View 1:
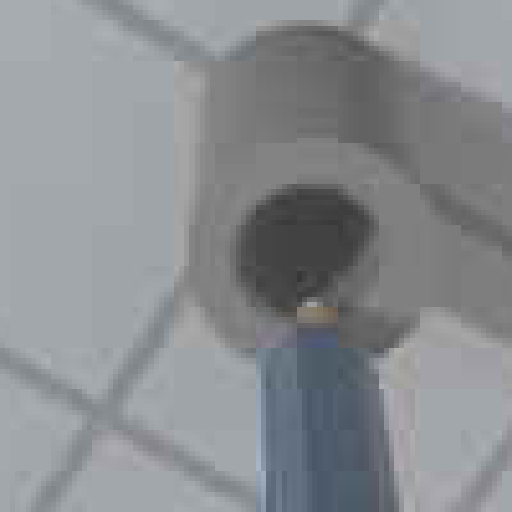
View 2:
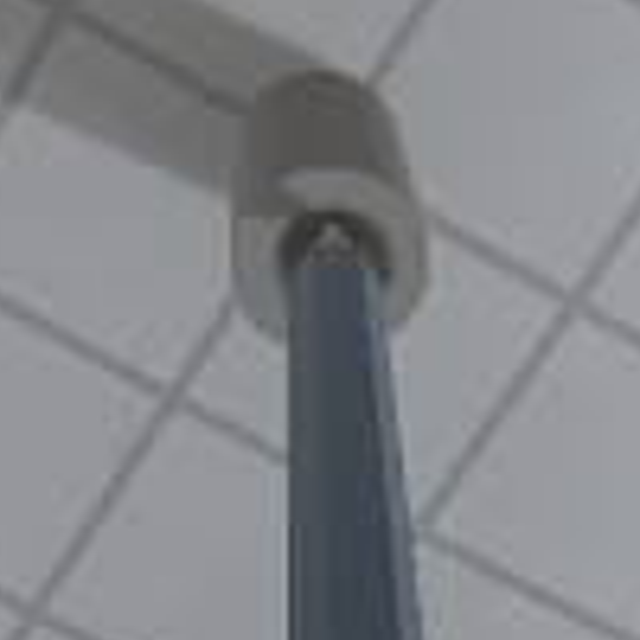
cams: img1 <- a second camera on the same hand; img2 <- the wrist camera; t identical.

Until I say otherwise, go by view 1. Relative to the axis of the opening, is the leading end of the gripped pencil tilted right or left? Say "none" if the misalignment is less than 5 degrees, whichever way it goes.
none
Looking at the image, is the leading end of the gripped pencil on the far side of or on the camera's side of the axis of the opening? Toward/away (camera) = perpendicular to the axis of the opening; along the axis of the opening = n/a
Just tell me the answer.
Far side
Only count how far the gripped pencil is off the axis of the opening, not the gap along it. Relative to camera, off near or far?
Far
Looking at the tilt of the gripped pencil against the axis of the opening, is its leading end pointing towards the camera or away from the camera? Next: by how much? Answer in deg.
Away, 1 degree
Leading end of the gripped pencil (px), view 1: (312,304)
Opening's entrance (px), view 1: (313,259)
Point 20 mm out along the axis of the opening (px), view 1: (319,340)
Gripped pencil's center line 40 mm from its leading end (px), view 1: (331,484)
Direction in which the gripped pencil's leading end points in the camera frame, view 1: [-0.01, -0.22, 0.97]
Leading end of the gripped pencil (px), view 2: (330,228)
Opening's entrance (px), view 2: (330,264)
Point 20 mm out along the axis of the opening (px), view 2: (337,332)
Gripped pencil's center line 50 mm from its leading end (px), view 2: (343,427)
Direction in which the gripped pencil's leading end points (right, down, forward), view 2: [0.01, -0.26, 0.97]
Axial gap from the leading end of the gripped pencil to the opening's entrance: 0 mm
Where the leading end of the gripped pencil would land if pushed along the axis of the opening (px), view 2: (330,228)
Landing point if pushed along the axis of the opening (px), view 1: (312,303)
